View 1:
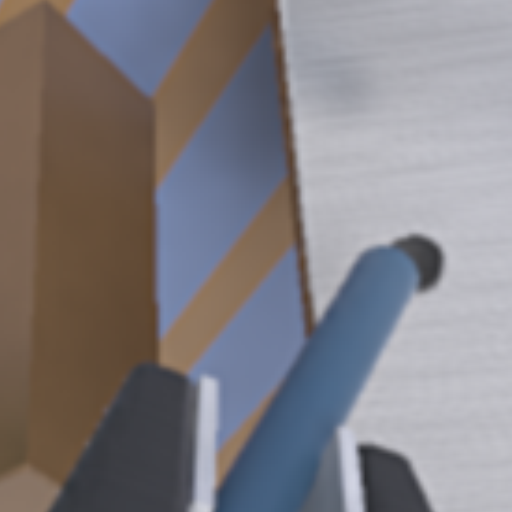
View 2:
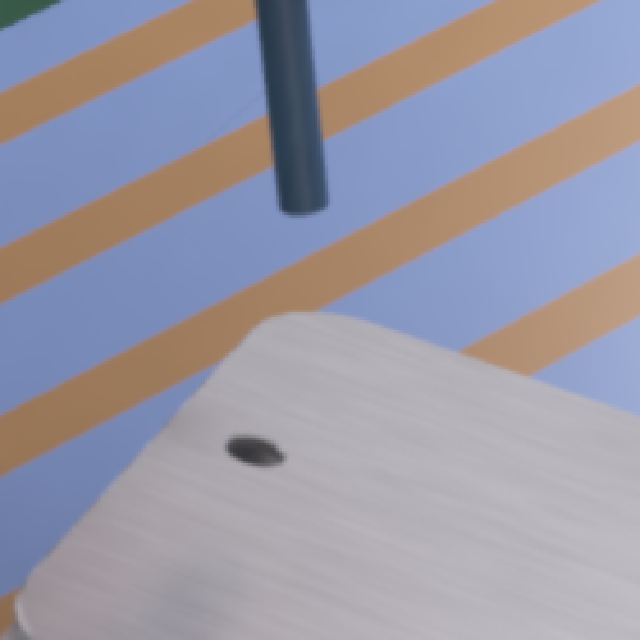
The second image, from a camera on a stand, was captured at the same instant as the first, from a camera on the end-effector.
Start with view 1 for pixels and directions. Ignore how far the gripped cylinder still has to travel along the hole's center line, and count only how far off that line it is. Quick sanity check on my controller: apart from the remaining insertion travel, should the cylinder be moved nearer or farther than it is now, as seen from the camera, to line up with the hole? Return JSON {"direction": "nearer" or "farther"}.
{"direction": "farther"}

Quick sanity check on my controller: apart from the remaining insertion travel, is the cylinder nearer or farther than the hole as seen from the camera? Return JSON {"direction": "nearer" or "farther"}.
{"direction": "nearer"}

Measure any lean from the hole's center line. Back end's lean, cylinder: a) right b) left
b

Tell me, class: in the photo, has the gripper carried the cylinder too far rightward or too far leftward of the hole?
It has carried it too far leftward.

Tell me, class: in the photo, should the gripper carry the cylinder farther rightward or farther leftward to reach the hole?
It should carry it farther rightward.

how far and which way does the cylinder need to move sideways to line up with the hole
3.0 mm right
